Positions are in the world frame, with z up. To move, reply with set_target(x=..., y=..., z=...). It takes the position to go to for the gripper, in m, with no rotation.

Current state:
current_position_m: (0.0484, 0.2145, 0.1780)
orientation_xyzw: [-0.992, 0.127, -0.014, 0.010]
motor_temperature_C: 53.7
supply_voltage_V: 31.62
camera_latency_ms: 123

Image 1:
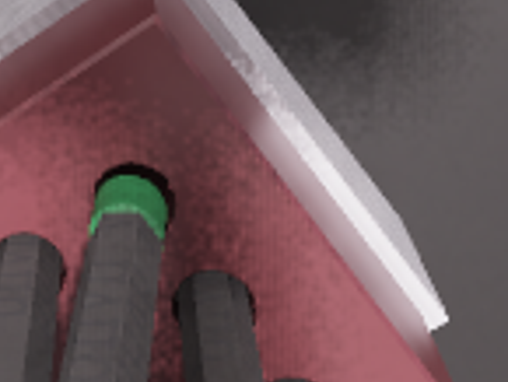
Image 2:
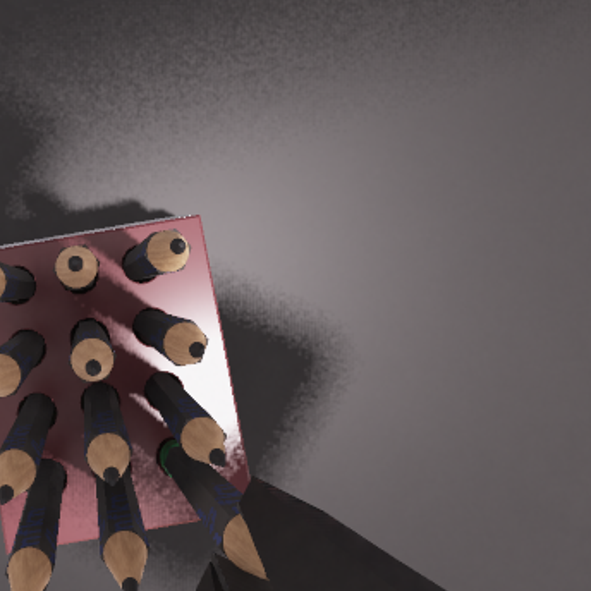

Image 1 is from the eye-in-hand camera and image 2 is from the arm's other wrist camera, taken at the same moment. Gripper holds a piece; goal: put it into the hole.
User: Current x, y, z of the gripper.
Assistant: (0.0484, 0.2145, 0.1780)
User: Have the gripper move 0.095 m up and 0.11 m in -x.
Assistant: set_target(x=-0.0616, y=0.2145, z=0.2730)
